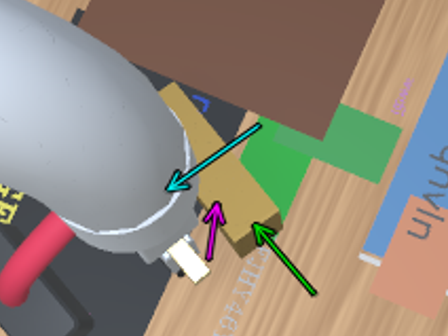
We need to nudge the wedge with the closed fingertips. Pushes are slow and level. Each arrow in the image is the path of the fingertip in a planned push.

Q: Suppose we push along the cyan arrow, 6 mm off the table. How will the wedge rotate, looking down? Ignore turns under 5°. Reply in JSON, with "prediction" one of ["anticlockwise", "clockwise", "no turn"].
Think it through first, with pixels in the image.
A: The push goes from (258, 125) to (169, 189).
In the image, it goes mostly left.
The center of mass is at (220, 184). Projected to the push's height, it's at (222, 188).
The push's line passes above the center of mass.
Pushing left, above the center of mass, turns it counterclockwise.
Answer: {"prediction": "anticlockwise"}
